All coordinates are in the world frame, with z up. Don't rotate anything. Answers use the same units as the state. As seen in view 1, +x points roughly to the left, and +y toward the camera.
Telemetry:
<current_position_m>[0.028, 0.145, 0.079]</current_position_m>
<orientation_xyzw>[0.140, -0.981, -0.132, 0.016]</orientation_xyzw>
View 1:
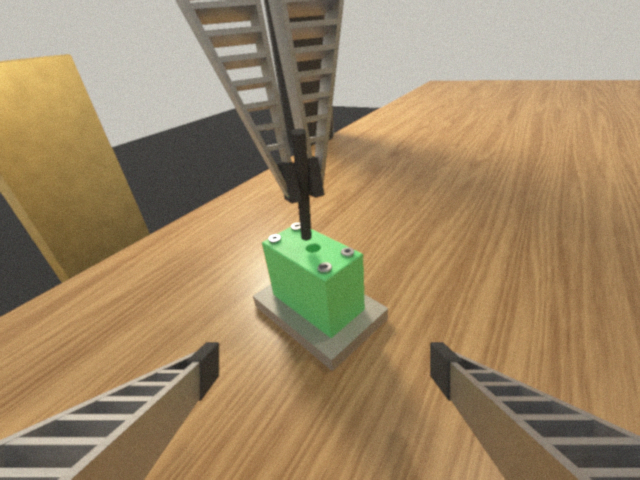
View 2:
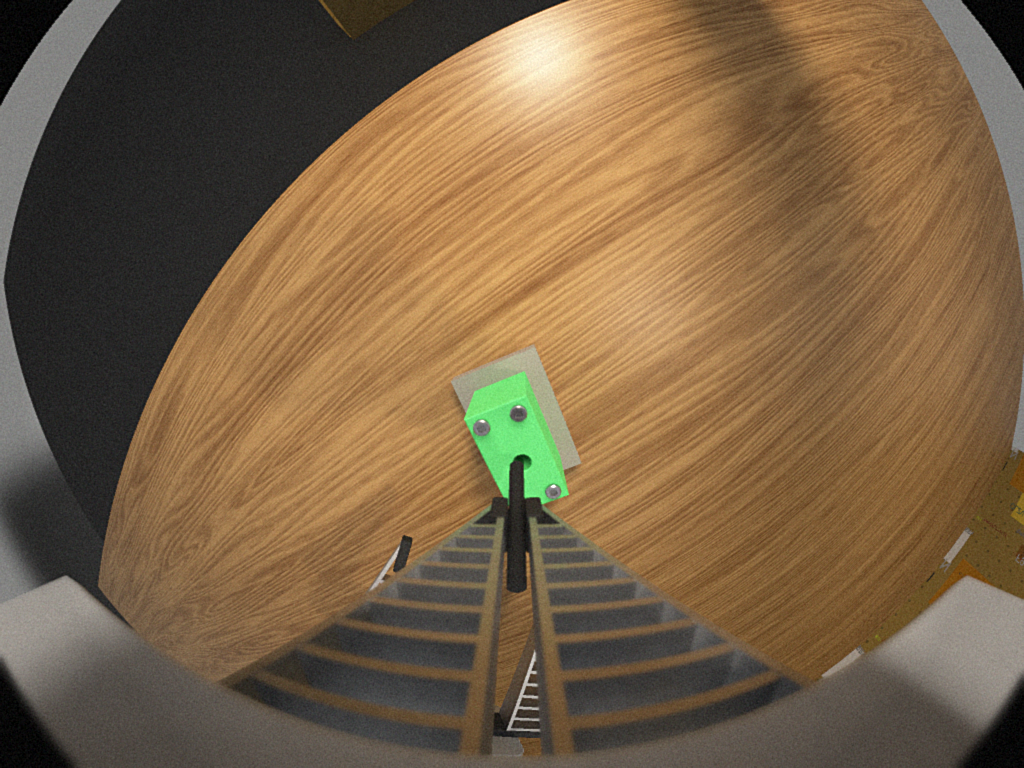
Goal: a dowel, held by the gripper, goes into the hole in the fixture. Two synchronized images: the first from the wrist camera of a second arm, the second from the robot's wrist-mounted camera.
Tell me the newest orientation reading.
[0.140, -0.981, -0.132, 0.016]
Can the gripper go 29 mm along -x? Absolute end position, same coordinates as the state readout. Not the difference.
[-0.001, 0.145, 0.079]
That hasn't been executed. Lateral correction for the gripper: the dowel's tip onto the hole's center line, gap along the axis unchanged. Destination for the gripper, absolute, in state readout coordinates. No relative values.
[0.025, 0.146, 0.079]
